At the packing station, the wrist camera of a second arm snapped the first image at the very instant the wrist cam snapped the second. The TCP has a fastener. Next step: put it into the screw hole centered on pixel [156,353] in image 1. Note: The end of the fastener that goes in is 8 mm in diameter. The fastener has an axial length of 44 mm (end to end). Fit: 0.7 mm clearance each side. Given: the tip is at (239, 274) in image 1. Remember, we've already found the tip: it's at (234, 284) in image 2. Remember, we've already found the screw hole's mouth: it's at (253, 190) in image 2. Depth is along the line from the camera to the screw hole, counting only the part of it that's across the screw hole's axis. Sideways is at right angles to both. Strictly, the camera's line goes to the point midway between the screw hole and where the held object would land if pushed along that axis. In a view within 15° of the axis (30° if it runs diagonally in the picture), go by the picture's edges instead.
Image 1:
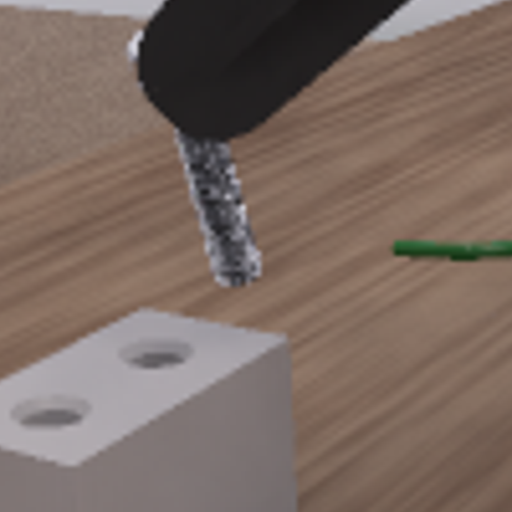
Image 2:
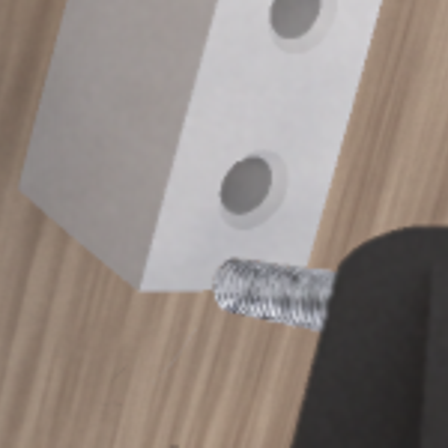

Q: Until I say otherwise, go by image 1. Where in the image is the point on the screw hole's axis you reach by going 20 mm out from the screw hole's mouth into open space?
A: (149, 237)

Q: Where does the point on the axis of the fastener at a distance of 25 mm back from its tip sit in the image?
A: (203, 144)

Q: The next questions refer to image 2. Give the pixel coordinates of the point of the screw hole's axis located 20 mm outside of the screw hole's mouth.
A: (348, 245)

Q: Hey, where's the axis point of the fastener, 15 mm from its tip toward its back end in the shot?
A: (316, 299)

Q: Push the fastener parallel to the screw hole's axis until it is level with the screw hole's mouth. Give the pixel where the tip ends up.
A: (178, 245)

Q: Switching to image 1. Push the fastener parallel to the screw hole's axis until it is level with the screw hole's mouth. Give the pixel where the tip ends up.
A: (242, 347)

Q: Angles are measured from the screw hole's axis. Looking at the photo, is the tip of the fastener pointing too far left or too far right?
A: It's pointing too far right.

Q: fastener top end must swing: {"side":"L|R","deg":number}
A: {"side":"R","deg":11.4}

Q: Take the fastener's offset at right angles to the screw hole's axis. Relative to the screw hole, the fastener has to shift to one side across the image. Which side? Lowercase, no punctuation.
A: left

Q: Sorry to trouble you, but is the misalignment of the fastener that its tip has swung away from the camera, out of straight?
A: Yes

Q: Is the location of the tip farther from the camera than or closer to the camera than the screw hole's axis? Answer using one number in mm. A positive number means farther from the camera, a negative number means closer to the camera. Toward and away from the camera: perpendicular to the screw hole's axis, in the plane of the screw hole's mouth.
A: +1

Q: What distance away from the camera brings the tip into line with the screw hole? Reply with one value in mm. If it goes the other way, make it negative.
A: -1

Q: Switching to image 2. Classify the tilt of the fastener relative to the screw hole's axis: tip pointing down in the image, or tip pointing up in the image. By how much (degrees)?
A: Down, 17.0 deg

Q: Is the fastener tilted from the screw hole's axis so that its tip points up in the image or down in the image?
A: Down
